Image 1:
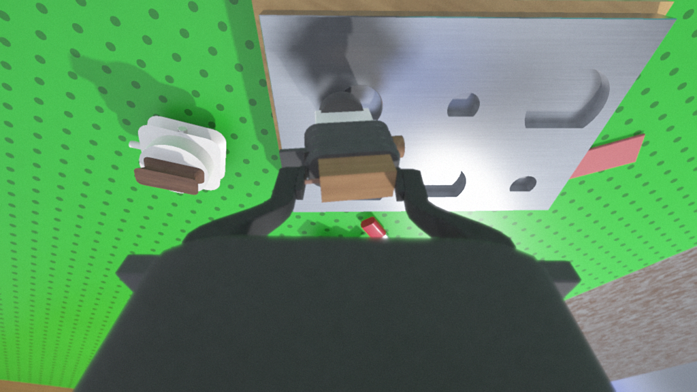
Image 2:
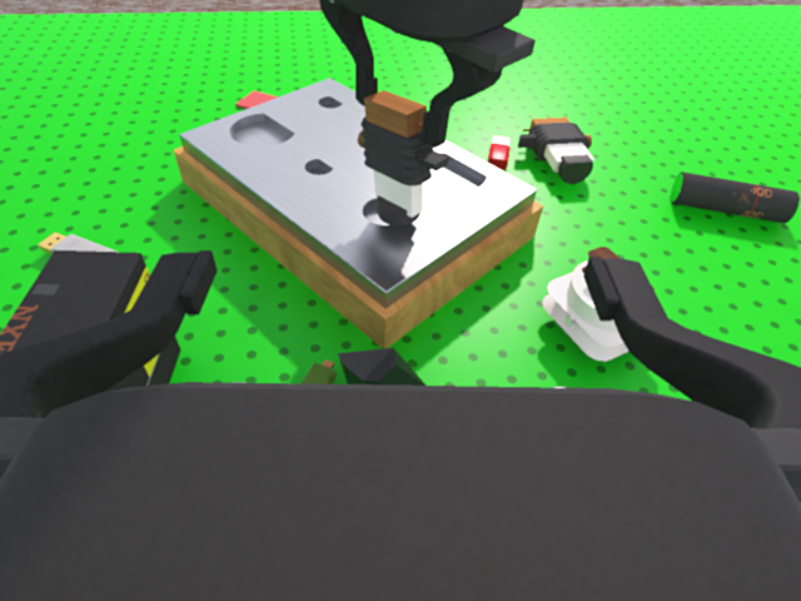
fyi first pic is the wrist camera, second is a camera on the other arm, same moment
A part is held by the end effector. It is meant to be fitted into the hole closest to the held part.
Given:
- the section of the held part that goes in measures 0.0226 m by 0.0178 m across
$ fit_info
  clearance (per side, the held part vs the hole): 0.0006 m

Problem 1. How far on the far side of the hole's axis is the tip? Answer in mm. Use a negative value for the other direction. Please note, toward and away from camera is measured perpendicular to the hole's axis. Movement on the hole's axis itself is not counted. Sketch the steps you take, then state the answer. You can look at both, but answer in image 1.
Image 1: tip at [340, 112], hole at [359, 107]
Image 2: tip at [399, 214], hole at [385, 210]
Let g be the gap along the axis, d the offset away from image 1's camera, and s the offset to the right in image 1
s ≈ -9.6 mm
In image 1 it looks 0.9 mm out along the axis: 0.44 g + 0.9 d + 0.06 s = 0.9
In image 2 it looks -1.6 mm out along the axis: 0.79 g + 0.46 d + 0.4 s = -1.6
Solving: g = 2.6 mm, d = 0.4 mm
Answer: 0.4
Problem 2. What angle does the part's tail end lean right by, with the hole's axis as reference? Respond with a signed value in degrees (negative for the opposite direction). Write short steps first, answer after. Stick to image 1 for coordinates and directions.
Tip at [340, 112]
50 mm back along its center line: [354, 171]
If it were straight, that would be at [340, 172]
The difference has a component of 14.0 px right
At about 2.59 px/mm, that's 14.0 / 2.59 = 5.4 mm
Its tail end leans asin(5.4 / 50) = 6° that way, so its tip points left
Answer: 6
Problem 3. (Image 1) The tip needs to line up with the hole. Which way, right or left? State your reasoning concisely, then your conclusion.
Tip at [340, 112], hole at [359, 107]
Gap along the axis ≈ 2.7 mm
Pushed straight in, it lands at [340, 109]
Its miss has a component of 18.5 px left
Scale that way ≈ 1.92 px/mm
Offset = 18.5 / 1.92 = 9.6 mm
Answer: Right
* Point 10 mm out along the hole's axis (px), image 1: [360, 117]
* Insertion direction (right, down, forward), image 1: [-0.02, -0.67, 0.74]
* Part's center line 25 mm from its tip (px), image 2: [397, 170]
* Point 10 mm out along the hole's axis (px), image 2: [385, 194]
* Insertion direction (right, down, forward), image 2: [-0.04, 0.68, 0.73]
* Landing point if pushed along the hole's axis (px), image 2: [399, 218]
